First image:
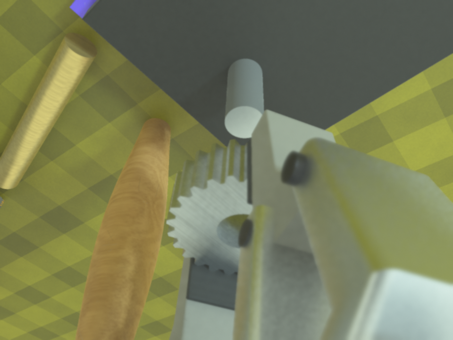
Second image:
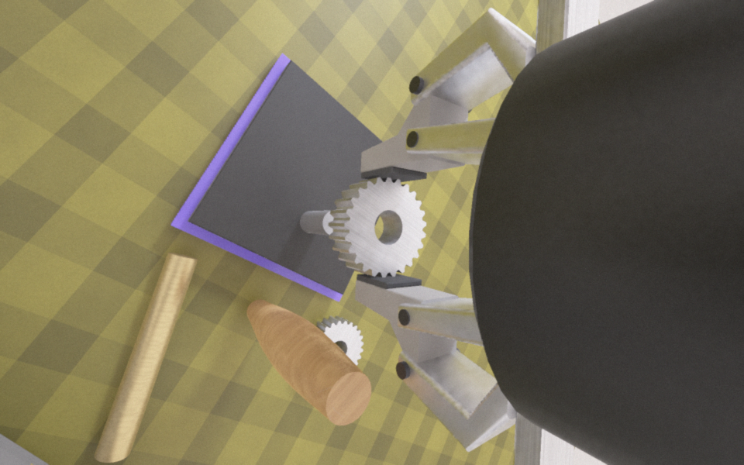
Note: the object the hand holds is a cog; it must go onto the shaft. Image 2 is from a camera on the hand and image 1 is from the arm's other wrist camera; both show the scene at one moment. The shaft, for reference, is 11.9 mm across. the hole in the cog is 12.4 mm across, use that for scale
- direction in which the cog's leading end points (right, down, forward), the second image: [-0.56, -0.03, 0.83]
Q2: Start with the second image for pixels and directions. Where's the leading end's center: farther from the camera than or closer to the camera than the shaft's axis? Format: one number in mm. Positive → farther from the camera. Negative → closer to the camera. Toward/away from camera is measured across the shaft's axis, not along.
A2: 1
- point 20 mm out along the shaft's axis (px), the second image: (357, 224)
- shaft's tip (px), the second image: (334, 223)
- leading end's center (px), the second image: (370, 226)
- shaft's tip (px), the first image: (244, 122)
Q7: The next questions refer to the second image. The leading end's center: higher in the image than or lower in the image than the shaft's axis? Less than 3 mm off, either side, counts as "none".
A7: none
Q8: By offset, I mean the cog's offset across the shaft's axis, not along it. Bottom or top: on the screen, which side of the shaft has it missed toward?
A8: bottom
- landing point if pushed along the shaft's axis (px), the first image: (245, 125)
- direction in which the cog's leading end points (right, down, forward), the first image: [0.05, -0.67, 0.74]
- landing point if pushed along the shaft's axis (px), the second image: (335, 225)
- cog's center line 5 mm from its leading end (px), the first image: (243, 209)
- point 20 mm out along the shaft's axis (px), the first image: (243, 168)
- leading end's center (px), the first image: (244, 194)
